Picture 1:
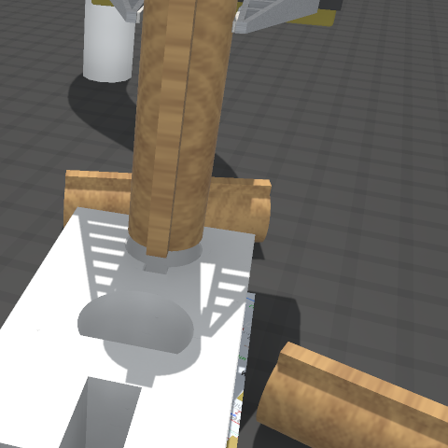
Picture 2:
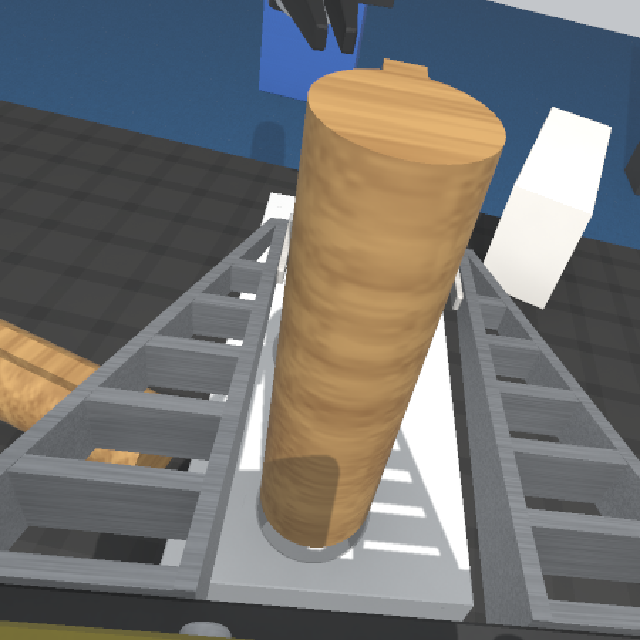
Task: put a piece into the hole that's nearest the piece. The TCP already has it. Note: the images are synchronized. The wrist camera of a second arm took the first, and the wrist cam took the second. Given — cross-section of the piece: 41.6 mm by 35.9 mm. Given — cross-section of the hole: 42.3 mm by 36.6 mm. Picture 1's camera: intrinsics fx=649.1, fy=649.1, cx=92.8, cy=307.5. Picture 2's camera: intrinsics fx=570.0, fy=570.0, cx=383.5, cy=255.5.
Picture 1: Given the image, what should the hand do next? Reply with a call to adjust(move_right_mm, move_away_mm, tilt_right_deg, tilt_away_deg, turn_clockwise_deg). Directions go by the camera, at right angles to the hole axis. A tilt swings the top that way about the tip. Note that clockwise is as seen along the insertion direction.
adjust(-0.1, 0.2, 0, 0, 0)
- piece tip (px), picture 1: (165, 231)
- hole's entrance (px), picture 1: (163, 246)
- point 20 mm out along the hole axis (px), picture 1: (167, 209)
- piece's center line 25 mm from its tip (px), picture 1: (170, 184)
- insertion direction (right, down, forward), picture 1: [-0.03, 0.80, 0.59]
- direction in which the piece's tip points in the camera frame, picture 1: [-0.03, 0.81, 0.59]
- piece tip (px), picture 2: (317, 490)
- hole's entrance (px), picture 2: (314, 503)
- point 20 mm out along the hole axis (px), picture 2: (321, 471)
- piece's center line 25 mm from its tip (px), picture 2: (327, 446)
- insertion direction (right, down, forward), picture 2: [-0.19, 0.76, 0.62]
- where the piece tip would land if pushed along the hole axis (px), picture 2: (314, 502)
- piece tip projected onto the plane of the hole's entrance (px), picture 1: (163, 246)
